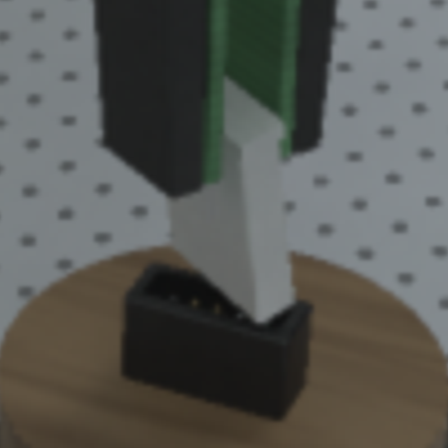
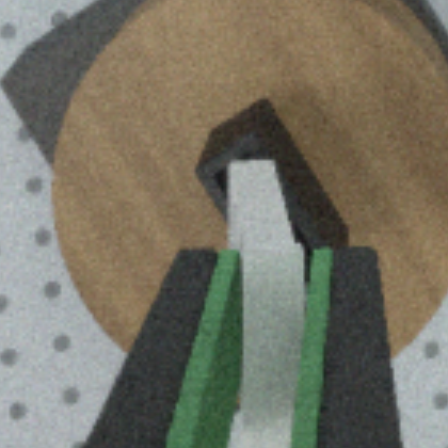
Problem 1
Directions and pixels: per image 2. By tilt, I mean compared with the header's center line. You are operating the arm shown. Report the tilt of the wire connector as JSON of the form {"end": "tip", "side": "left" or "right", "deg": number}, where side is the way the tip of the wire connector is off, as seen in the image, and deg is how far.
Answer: {"end": "tip", "side": "left", "deg": 10.5}
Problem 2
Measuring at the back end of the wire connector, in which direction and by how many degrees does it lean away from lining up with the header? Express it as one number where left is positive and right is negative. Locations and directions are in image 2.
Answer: -10.5°
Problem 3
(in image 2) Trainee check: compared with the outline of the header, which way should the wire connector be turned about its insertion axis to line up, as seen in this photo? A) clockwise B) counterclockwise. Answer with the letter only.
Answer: B
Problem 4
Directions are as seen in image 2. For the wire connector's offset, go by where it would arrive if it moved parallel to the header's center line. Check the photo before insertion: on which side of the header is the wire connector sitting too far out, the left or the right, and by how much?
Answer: The left, 1.9 mm
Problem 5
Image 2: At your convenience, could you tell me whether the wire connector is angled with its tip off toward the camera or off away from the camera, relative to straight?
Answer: Away
